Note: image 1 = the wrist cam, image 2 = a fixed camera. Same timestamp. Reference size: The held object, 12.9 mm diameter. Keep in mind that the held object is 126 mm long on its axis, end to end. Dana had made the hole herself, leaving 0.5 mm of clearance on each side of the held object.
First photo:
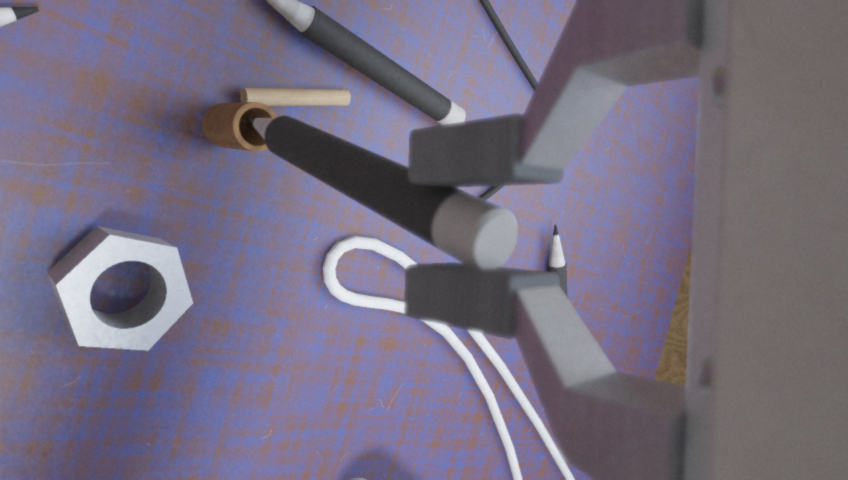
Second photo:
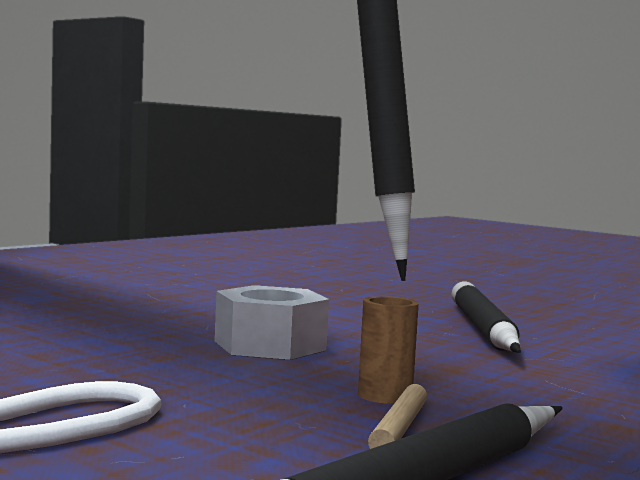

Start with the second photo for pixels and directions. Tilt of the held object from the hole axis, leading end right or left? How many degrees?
9° right

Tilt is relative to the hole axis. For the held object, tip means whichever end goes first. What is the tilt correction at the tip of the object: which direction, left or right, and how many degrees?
Left, 9°
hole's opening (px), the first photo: (257, 127)
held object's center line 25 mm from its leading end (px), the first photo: (279, 134)
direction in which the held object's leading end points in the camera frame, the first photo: [-0.59, -0.34, 0.73]
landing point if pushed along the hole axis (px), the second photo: (402, 299)
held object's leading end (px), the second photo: (403, 280)

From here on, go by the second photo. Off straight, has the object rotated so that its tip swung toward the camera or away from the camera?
Toward the camera

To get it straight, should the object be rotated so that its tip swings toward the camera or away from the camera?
Away from the camera
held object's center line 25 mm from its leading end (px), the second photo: (396, 204)
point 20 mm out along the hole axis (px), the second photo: (394, 239)
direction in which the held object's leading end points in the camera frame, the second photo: [0.09, 1.00, 0.01]
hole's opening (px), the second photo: (390, 301)
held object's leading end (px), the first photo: (251, 119)
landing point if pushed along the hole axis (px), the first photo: (243, 119)
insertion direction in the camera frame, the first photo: [-0.65, -0.17, 0.74]

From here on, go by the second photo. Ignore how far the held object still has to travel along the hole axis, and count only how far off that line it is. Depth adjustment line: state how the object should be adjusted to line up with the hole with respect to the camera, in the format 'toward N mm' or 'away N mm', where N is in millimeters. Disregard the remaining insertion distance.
toward 4.1 mm

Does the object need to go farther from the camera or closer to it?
Closer to the camera, by 4.1 mm.
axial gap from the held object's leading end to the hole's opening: 6.2 mm

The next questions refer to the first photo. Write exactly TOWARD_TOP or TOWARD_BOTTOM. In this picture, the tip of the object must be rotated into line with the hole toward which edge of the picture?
TOWARD_BOTTOM

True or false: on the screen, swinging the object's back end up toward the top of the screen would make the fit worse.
False
